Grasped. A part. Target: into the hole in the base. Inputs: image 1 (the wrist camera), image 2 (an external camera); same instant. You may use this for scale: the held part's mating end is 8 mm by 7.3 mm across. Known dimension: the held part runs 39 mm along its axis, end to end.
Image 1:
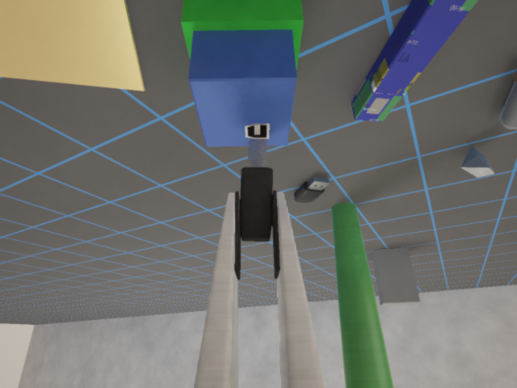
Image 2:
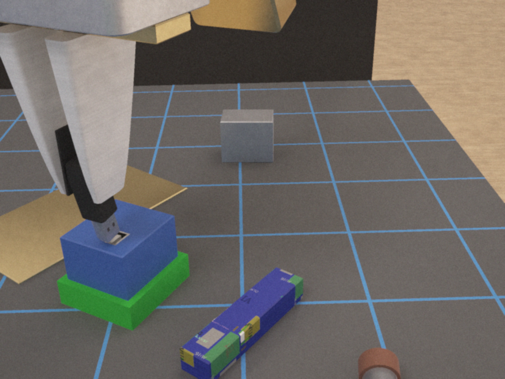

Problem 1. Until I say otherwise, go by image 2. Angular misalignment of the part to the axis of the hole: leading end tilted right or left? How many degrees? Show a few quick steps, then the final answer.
Leading end at (107, 235)
10 mm back along its center line: (101, 217)
If it were straight, that would be at (104, 215)
The difference has a component of 3.6 px left
At about 2.45 px/mm, that's 3.6 / 2.45 = 1.5 mm
Its back end leans asin(1.5 / 10) = 9° that way, so its leading end points right
Answer: Right, 9°
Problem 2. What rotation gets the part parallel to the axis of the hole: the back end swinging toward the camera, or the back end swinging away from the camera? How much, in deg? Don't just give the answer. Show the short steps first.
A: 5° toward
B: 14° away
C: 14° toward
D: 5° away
Leading end at (107, 235)
10 mm back along its center line: (101, 217)
If it were straight, that would be at (104, 215)
The difference has a component of 1.1 px toward the camera
At about 1.19 px/mm, that's 1.1 / 1.19 = 0.9 mm
Its back end leans asin(0.9 / 10) = 5° that way, so its leading end points away from the camera
Answer: D
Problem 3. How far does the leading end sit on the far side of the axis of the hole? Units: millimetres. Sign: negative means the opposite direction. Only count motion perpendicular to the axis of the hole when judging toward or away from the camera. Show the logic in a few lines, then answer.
Image 2: leading end at (107, 235), hole at (114, 237)
Image 1: leading end at (257, 143), hole at (257, 131)
Let g be the gap along the axis, d the offset away from image 2's camera, and s the offset to the right in image 2
s ≈ -2.5 mm
In image 2 it looks 1.1 mm out along the axis: 0.85 g + 0.53 d = 1.1
In image 1 it looks 4.7 mm out along the axis: 0.81 g - 0.43 d - 0.41 s = 4.7
Solving: g = 3.0 mm, d = -2.8 mm
Answer: -2.8
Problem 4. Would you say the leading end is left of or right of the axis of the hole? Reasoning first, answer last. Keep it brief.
Leading end at (107, 235), hole at (114, 237)
Gap along the axis ≈ 3.0 mm
Pushed straight in, it lands at (108, 241)
Its miss has a component of 6.0 px left
Scale that way ≈ 2.37 px/mm
Offset = 6.0 / 2.37 = 2.5 mm
Answer: Left
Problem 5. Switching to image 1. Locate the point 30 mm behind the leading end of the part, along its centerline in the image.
(256, 217)
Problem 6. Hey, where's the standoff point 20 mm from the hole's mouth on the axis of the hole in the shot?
(258, 176)
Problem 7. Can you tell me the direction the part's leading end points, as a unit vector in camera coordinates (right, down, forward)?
[0.02, -0.96, 0.27]
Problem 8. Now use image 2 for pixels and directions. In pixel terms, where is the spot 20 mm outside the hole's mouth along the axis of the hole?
(108, 197)
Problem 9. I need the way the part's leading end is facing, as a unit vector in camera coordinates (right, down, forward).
[0.13, 0.80, 0.58]
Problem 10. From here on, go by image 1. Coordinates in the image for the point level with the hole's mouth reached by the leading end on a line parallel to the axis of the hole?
(257, 137)
